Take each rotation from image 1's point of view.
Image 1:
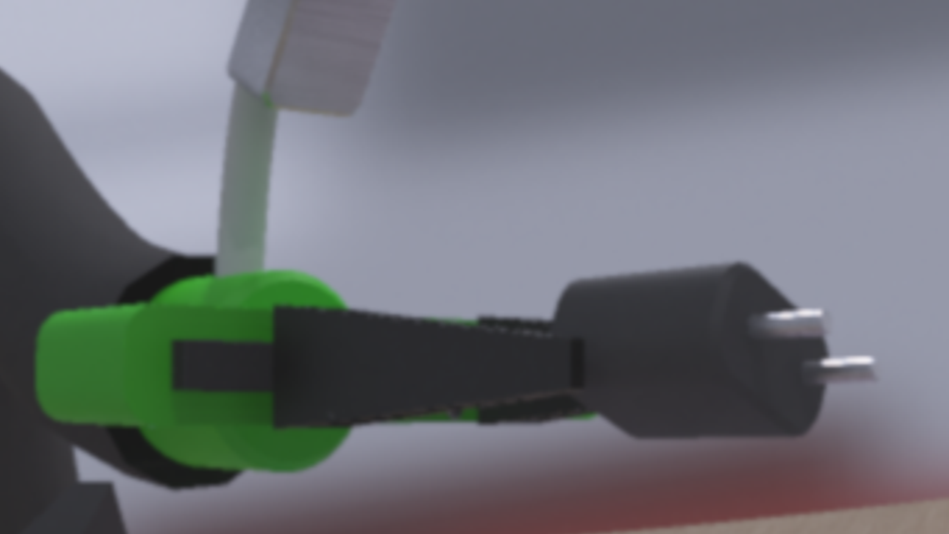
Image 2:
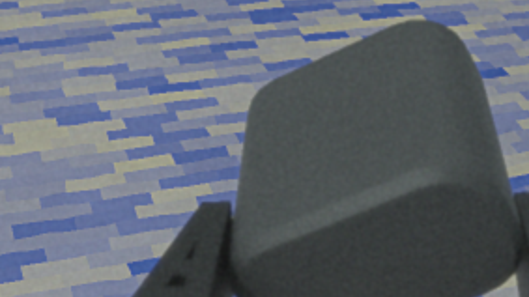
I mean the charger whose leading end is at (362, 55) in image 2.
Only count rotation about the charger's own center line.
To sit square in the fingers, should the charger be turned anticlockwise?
yes
